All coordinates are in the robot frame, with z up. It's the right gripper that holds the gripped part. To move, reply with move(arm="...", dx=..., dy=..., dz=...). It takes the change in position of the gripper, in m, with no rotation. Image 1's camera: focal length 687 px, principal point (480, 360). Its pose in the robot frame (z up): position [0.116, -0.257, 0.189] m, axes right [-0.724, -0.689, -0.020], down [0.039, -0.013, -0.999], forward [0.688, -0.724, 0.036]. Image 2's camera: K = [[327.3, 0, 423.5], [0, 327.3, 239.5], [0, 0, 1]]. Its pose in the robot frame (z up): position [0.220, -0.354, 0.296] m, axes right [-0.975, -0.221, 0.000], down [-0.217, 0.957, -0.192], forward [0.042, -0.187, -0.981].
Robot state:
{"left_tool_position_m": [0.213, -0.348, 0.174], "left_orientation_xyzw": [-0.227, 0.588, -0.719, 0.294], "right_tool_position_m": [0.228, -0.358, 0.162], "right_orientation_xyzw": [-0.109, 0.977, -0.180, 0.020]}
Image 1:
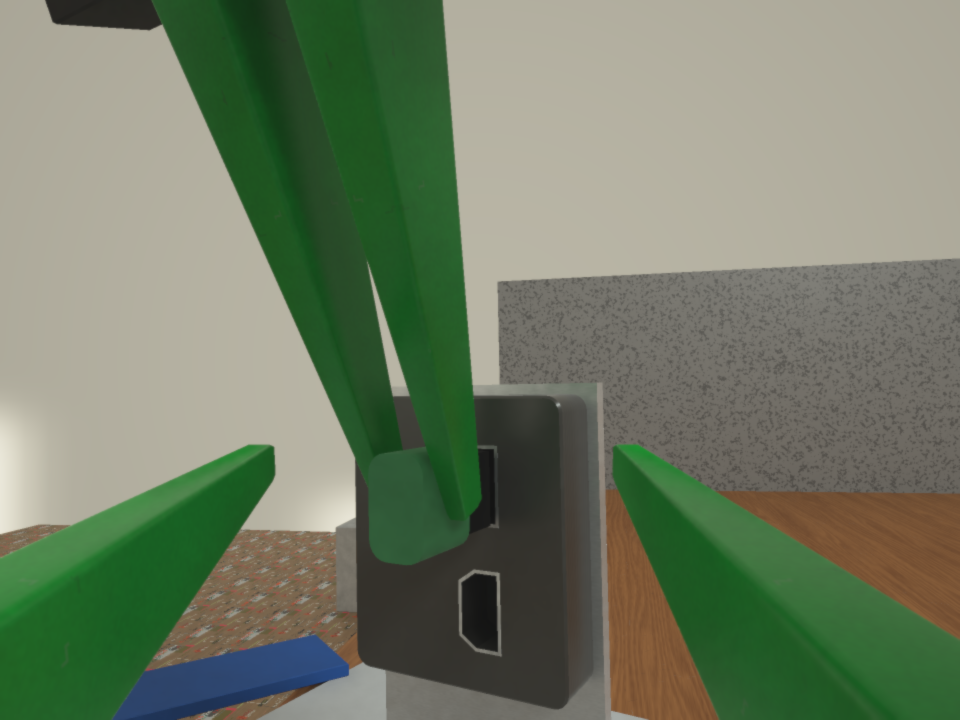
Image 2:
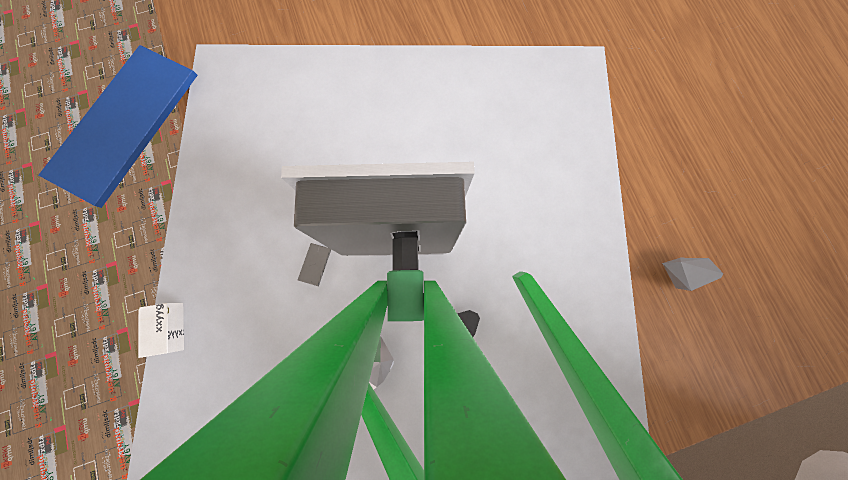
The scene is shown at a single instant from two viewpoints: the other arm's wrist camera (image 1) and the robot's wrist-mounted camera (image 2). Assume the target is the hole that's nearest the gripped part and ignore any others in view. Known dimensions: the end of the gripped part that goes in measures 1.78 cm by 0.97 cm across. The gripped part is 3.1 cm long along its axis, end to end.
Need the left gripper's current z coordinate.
0.174 m

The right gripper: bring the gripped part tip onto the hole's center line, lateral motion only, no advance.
move(arm="right", dx=0.000, dy=0.000, dz=0.000)
